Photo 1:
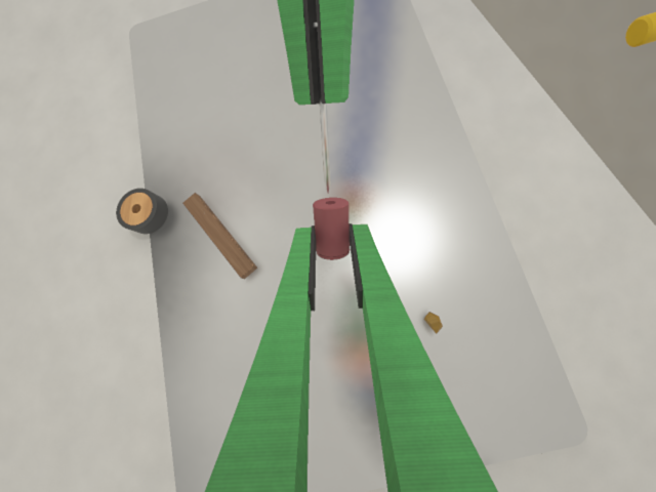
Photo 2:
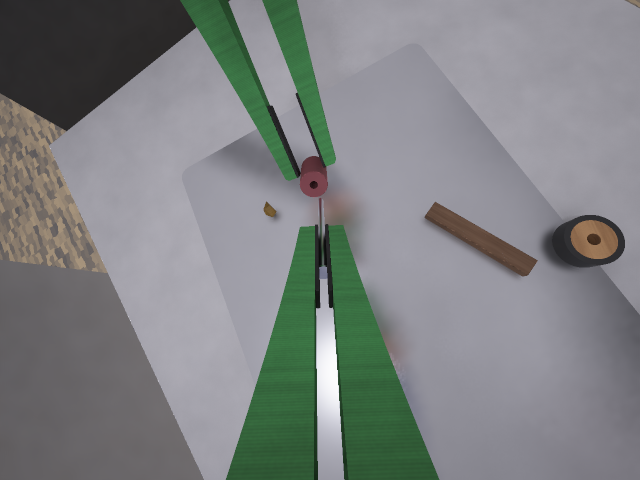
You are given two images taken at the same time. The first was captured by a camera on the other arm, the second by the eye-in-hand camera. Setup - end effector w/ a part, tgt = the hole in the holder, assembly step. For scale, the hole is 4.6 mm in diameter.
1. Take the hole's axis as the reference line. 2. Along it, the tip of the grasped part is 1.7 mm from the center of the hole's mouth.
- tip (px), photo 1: (328, 193)
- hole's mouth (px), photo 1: (330, 202)
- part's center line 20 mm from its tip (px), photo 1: (325, 146)
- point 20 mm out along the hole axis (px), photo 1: (328, 153)
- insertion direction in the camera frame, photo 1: [0.05, 0.89, 0.45]
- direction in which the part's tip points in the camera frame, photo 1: [0.05, 0.89, 0.45]
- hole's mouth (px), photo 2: (313, 184)
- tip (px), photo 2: (320, 197)
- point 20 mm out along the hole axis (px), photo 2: (313, 202)
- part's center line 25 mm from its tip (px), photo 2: (321, 221)
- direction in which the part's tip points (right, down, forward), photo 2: [-0.02, -0.59, 0.81]
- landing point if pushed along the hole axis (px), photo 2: (320, 196)
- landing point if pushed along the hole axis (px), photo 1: (328, 197)

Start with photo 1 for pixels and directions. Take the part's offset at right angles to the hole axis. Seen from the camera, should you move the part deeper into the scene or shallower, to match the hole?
Shallower

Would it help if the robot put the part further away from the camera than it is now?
No
